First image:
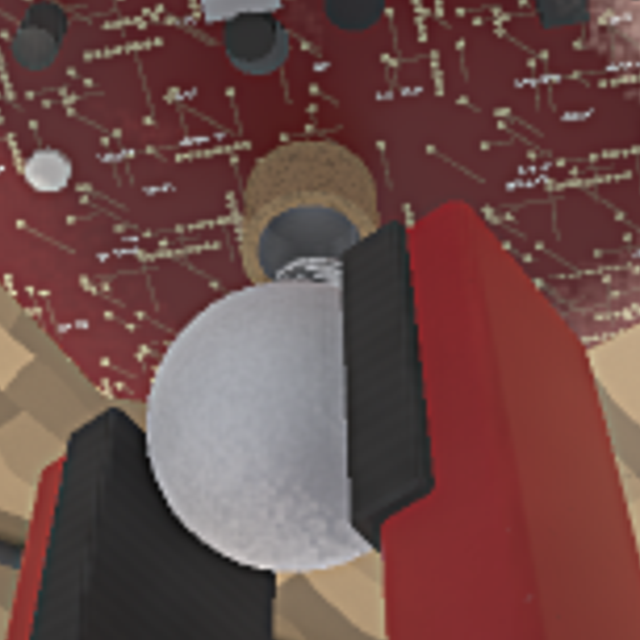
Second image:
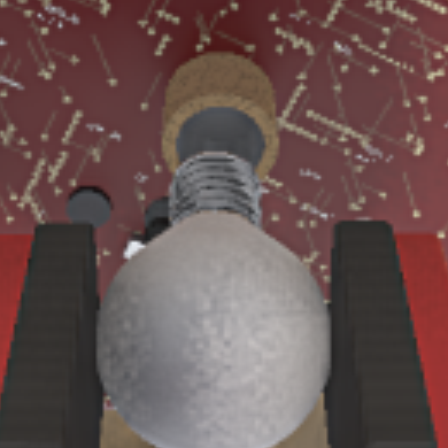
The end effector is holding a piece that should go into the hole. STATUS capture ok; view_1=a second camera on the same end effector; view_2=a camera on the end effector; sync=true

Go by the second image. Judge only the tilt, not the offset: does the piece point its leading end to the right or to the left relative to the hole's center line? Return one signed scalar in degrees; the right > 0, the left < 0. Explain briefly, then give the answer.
Leading end at [215, 183]
30 mm back along its center line: [213, 356]
If it were straight, that would be at [216, 324]
The difference has a component of 3.0 px to the left
At about 8.85 px/mm, that's 3.0 / 8.85 = 0.3 mm
Its tail end leans asin(0.3 / 30) = 1° that way, so its leading end points to the right
Answer: 1
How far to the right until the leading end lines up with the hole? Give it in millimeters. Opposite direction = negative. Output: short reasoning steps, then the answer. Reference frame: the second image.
Leading end at [215, 183], hole at [220, 145]
Gap along the axis ≈ 11.2 mm
Pushed straight in, it lands at [215, 141]
Its miss has a component of 5.0 px to the left
Scale that way ≈ 7.2 px/mm
Offset = 5.0 / 7.2 = 0.7 mm
Answer: 0.7
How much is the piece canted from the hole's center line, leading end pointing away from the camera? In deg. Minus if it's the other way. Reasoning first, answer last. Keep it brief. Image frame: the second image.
Leading end at [215, 183]
30 mm back along its center line: [213, 356]
If it were straight, that would be at [216, 324]
The difference has a component of 33.7 px further from the camera
At about 6.88 px/mm, that's 33.7 / 6.88 = 4.9 mm
Its tail end leans asin(4.9 / 30) = 9° that way, so its leading end points nearer to the camera
Answer: -9
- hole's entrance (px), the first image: [310, 251]
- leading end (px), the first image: [319, 303]
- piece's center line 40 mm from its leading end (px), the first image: [278, 493]
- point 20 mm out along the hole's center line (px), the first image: [310, 347]
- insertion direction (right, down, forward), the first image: [0.02, -0.56, 0.83]
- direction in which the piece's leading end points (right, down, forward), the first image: [0.12, -0.45, 0.89]
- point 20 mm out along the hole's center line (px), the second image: [221, 225]
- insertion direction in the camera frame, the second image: [0.02, -0.58, 0.82]
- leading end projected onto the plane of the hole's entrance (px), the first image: [319, 252]
